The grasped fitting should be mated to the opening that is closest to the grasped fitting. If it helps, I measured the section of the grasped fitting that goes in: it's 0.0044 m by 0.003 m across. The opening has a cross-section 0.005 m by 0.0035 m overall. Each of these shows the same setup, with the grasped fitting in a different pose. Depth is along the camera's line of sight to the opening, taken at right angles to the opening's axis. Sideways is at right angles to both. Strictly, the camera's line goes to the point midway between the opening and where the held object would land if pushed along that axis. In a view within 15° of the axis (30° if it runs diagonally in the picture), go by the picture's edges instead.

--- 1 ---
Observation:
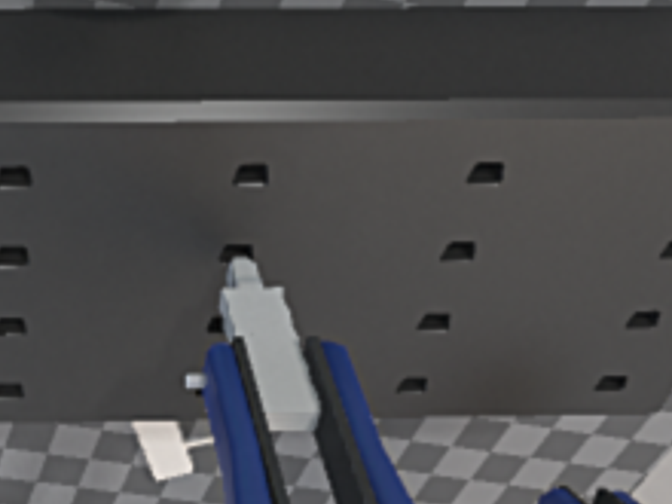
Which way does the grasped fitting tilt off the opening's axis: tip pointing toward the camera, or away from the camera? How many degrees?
0.0 deg
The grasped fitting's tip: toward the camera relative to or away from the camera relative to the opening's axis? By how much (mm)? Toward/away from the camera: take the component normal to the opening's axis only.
0.0 mm
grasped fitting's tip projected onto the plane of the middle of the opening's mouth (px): (237, 254)
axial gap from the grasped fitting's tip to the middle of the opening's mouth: 1.8 mm

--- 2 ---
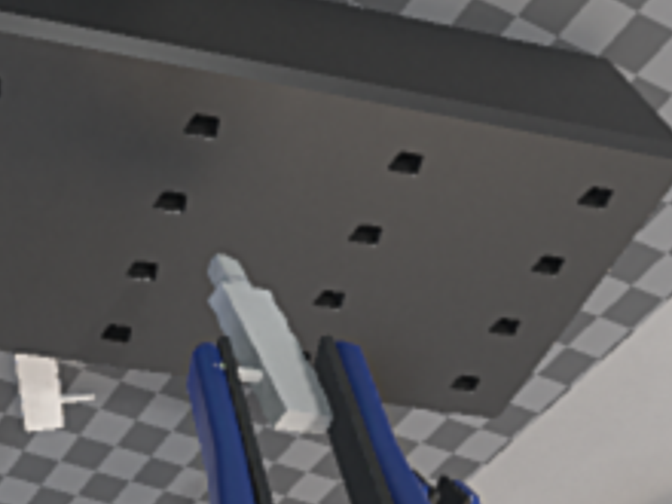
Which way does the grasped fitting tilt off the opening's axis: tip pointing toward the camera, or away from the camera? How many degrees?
toward, 5.2 deg
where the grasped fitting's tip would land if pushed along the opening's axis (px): (201, 200)
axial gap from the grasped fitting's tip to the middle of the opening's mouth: 14.0 mm
